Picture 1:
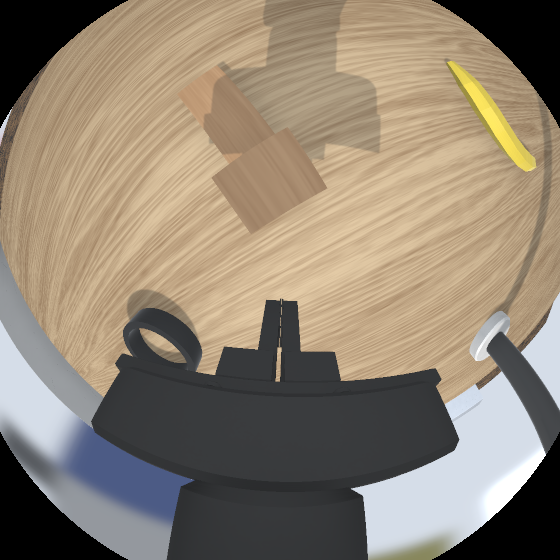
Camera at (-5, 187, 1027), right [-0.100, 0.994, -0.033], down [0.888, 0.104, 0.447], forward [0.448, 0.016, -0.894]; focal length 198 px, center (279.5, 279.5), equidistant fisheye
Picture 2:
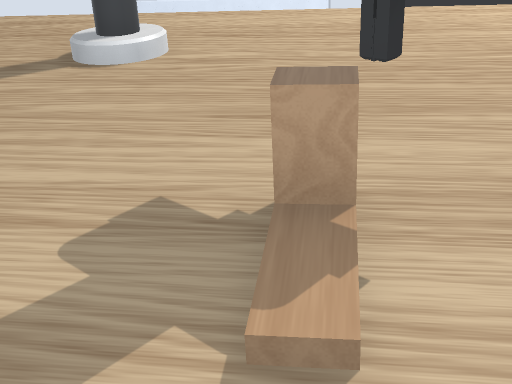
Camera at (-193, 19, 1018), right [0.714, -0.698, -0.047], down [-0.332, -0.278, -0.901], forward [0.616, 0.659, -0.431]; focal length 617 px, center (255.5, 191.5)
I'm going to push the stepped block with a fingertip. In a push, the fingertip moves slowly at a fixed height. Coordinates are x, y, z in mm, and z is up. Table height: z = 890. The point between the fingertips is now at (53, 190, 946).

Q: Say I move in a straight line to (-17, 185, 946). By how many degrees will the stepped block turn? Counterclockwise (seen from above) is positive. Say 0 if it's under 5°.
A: 13

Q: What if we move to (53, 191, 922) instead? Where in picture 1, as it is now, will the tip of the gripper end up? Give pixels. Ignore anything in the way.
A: (283, 287)

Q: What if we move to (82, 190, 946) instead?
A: (276, 349)

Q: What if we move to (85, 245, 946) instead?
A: (361, 356)

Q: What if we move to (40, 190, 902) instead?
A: (285, 255)

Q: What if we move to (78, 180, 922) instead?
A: (262, 317)

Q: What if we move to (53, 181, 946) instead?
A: (262, 307)

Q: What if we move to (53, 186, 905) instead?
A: (277, 274)

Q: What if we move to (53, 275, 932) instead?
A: (408, 306)
